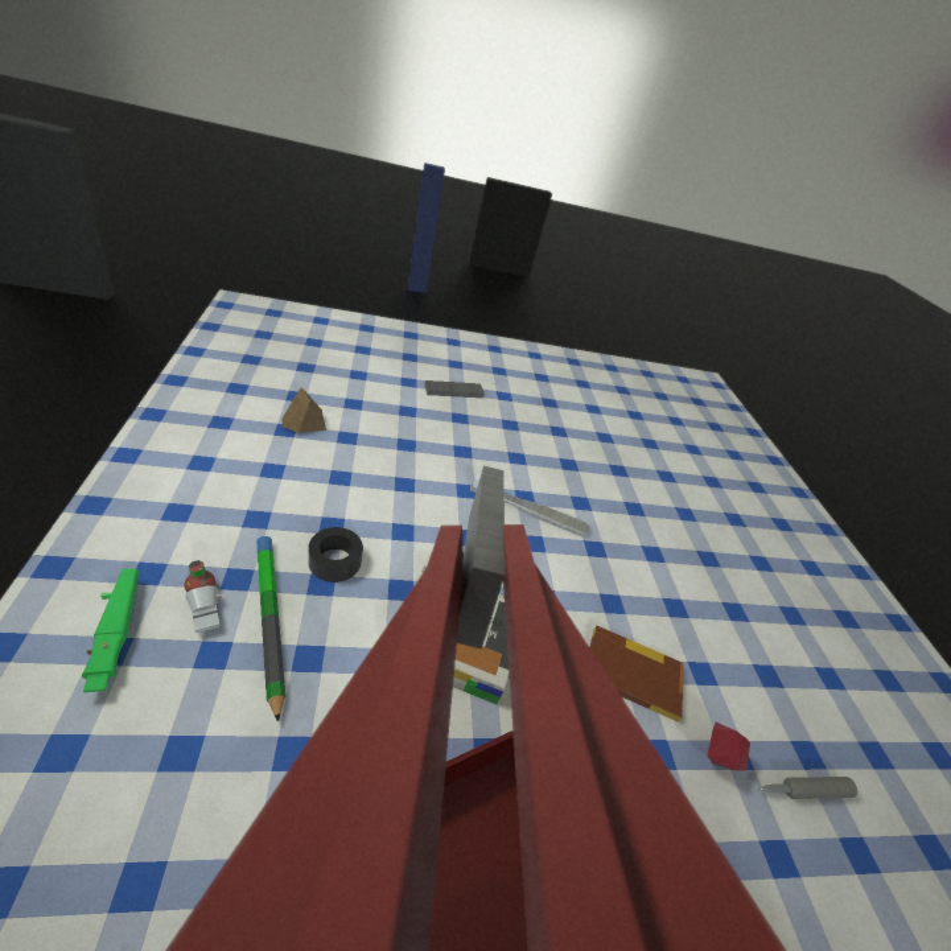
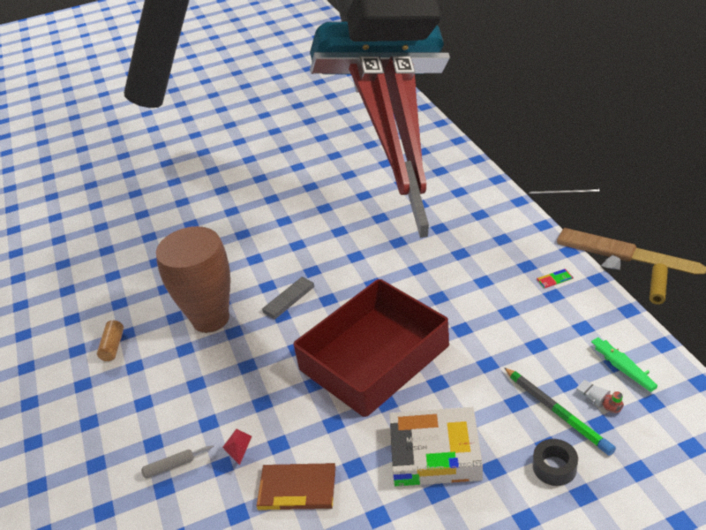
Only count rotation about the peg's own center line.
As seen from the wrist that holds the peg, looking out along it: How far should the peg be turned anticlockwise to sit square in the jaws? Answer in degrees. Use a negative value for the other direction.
+15
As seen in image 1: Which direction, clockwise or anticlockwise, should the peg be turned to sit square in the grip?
anticlockwise
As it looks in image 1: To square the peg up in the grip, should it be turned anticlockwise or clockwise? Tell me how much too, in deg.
anticlockwise, 15°
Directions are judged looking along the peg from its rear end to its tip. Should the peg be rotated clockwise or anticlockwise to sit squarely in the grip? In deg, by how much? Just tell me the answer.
anticlockwise, 15°
